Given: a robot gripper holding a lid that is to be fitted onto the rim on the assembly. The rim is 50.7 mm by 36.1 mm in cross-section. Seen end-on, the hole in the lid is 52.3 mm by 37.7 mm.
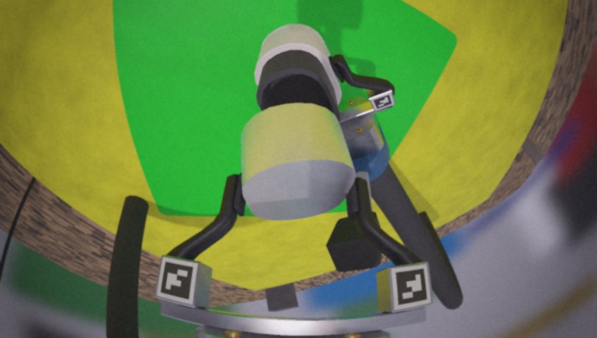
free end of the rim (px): (300, 109)
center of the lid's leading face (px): (291, 148)
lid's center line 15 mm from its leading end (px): (295, 177)
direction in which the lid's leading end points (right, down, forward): [-0.15, -0.86, 0.49]
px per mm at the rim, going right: 1.9
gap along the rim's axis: 23.2 mm
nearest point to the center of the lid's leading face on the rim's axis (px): (301, 144)
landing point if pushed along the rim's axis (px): (291, 114)

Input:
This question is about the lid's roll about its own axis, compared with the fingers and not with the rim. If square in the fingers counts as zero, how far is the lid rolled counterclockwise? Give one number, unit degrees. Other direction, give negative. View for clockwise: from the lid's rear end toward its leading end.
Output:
0

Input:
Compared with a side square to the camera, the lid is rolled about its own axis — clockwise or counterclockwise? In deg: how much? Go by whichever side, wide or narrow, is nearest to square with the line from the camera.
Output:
5° clockwise

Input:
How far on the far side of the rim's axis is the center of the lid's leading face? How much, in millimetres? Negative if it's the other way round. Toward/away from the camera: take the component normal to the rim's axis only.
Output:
3.4

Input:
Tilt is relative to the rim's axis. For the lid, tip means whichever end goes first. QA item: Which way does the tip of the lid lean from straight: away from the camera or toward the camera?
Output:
The tip leans 4° toward the camera.

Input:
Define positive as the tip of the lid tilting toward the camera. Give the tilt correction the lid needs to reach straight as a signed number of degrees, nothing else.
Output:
-4

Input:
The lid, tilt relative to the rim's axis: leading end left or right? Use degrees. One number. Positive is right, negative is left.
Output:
-8

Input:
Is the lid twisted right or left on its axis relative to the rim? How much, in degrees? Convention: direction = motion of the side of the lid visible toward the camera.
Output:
28° right

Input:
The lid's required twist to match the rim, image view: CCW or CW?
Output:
CCW
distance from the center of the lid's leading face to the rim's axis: 5.6 mm
